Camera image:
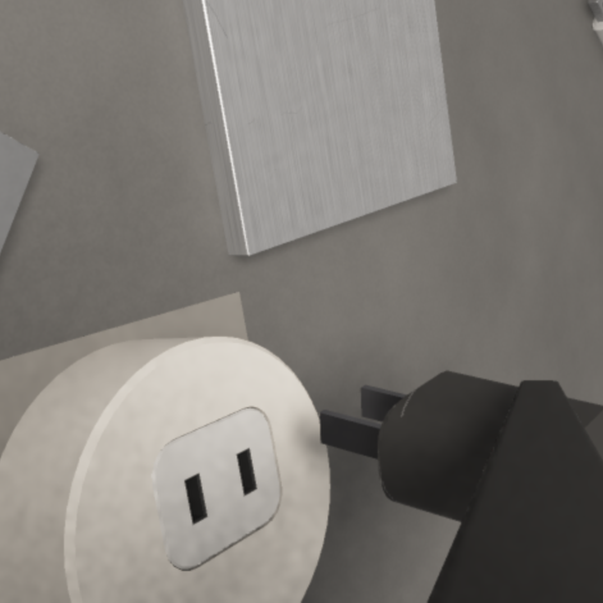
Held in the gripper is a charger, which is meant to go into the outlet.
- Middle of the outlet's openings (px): (222, 484)
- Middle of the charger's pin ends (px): (342, 412)
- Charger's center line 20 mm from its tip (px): (430, 435)
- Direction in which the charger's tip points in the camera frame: [-0.89, -0.14, 0.43]
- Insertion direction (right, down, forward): [-0.89, 0.07, 0.46]
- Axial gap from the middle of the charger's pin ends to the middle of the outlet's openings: 14.6 mm
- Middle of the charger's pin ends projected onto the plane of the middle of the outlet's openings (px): (284, 412)
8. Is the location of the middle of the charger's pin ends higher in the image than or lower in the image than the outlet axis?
Higher
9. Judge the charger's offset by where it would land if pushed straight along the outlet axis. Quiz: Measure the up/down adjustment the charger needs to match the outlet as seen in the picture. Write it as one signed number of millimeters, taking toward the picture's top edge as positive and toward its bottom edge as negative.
-14.0 mm
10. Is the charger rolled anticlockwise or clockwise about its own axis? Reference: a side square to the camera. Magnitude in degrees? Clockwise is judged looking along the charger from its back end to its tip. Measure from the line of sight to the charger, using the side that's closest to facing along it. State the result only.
31° anticlockwise
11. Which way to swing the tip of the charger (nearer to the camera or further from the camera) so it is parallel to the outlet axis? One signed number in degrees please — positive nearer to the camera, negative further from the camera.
-4
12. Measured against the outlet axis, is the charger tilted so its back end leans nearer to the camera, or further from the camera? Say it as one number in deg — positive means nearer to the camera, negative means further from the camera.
-4
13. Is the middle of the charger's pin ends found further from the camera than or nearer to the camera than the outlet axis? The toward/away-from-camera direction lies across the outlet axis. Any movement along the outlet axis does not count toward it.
Further
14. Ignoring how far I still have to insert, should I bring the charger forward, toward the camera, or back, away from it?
I should bring it forward.
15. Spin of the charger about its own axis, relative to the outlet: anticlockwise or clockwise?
Anticlockwise
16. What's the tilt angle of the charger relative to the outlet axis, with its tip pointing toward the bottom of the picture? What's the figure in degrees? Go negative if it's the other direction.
-11
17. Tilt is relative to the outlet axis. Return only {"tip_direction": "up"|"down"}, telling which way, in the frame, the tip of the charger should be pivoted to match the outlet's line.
{"tip_direction": "down"}
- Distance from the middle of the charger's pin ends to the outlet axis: 20.2 mm
